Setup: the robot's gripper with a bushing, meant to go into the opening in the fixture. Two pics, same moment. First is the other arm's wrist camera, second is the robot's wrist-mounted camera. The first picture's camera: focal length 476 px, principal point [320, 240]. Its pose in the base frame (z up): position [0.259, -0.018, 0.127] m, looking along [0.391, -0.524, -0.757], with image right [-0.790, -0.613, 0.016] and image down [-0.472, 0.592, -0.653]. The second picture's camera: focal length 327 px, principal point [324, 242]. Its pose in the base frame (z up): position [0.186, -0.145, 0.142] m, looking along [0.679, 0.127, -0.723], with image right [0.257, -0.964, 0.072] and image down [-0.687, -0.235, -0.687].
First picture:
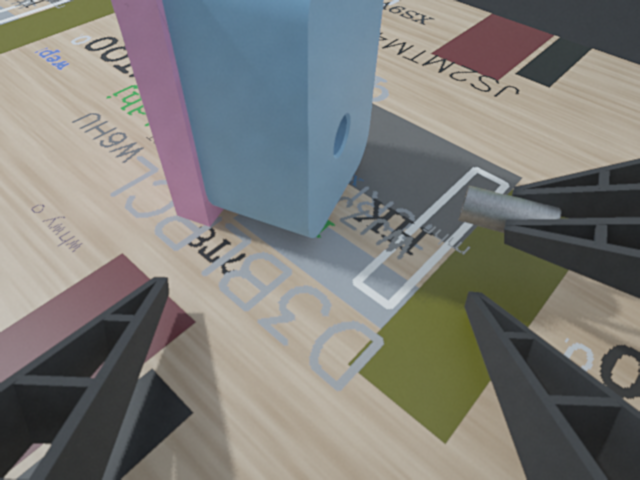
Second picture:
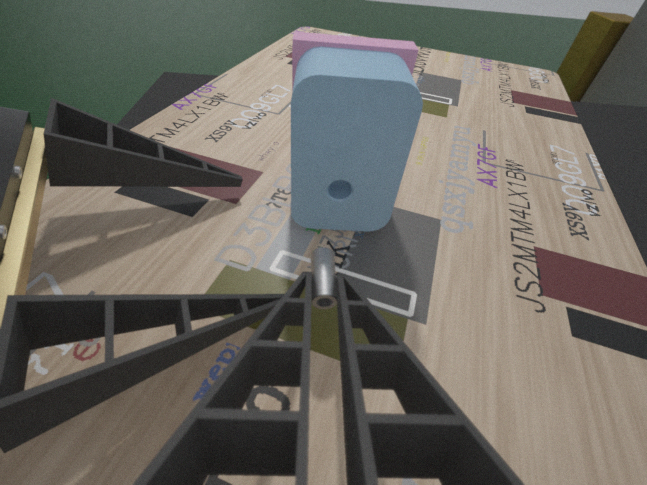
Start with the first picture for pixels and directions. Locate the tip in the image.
[463, 203]
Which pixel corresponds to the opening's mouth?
[342, 135]
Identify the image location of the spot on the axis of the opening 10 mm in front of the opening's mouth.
[371, 143]
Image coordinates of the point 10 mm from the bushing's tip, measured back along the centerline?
[497, 212]
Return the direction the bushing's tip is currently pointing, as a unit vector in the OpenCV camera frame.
[-0.94, -0.28, 0.22]
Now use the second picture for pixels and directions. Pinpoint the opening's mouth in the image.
[340, 191]
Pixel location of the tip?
[322, 255]
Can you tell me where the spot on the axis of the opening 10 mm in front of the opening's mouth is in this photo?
[340, 202]
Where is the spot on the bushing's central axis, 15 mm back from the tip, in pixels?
[323, 281]
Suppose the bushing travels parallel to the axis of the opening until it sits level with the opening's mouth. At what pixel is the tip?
[323, 197]
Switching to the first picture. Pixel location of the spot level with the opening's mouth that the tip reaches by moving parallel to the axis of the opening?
[331, 164]
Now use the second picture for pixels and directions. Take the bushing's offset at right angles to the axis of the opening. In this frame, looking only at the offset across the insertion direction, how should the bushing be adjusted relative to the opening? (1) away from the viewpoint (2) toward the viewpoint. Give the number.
2
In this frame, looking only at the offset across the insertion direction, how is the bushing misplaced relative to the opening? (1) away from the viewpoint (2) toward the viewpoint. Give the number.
1
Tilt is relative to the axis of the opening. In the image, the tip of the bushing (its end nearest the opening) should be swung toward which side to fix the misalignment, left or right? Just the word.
right
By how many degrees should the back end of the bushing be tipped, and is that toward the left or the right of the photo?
2°, toward the left.
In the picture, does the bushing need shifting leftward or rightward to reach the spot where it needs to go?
It needs shifting rightward.
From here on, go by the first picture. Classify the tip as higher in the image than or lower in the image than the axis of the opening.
Lower
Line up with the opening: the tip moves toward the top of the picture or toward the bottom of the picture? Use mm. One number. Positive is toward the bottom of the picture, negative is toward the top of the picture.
-9.8
